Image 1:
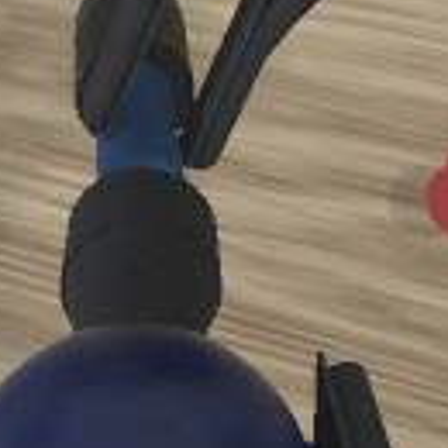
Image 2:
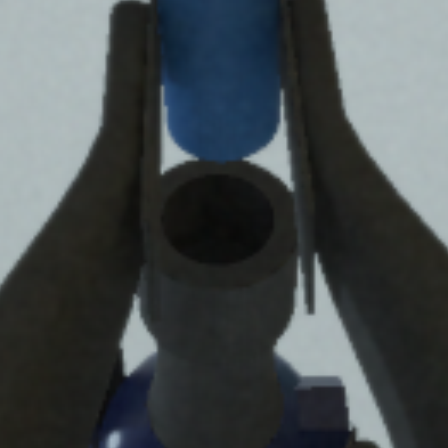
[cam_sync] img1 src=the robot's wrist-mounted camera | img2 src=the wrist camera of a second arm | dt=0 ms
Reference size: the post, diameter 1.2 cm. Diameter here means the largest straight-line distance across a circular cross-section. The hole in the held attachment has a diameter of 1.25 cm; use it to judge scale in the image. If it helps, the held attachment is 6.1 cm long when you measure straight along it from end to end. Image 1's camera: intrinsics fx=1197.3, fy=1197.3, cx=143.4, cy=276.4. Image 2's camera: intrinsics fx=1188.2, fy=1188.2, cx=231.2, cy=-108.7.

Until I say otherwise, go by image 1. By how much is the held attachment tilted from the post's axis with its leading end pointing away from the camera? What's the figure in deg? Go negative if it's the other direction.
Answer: 1
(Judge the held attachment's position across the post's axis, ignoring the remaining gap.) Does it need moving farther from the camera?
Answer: Yes.
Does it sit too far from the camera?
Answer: No.
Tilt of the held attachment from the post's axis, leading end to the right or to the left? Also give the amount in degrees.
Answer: 3° right
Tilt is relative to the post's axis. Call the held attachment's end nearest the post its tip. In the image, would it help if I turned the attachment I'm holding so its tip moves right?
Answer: No
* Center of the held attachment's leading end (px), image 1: (142, 233)
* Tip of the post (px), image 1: (141, 196)
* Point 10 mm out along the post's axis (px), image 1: (144, 232)
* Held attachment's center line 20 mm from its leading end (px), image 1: (140, 321)
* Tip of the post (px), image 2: (223, 118)
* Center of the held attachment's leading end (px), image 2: (217, 217)
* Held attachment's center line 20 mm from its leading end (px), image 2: (216, 327)
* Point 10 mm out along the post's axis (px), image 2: (226, 183)
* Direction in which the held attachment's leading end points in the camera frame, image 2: [0.02, -0.81, -0.58]
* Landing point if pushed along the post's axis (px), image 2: (213, 129)
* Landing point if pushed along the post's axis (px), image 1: (138, 183)
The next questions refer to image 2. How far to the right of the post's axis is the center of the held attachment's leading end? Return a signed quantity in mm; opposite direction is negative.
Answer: -1.1
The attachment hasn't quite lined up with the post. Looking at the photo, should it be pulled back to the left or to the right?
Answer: It should be pulled back to the right.
